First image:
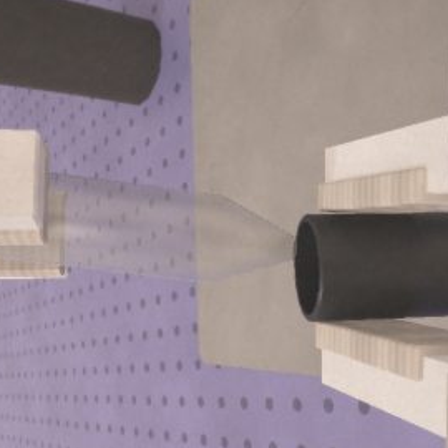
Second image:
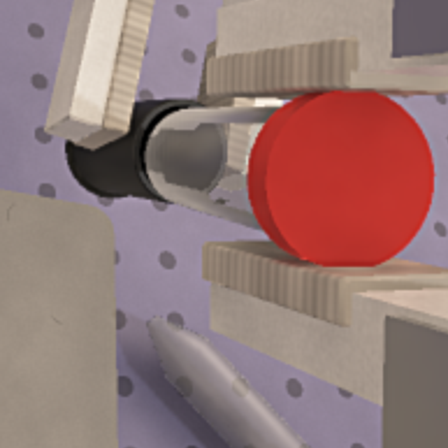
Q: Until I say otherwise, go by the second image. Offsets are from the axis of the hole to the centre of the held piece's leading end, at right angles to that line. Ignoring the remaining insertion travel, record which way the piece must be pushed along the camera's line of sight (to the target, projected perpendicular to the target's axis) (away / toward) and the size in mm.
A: Away, 4.5 mm
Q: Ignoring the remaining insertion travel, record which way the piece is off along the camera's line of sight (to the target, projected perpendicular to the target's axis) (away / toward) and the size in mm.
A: Toward, 4.5 mm
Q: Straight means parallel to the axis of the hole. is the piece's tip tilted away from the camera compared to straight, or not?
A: yes
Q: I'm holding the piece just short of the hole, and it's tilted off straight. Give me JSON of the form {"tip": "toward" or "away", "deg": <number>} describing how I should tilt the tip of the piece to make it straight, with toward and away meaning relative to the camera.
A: {"tip": "toward", "deg": 9}
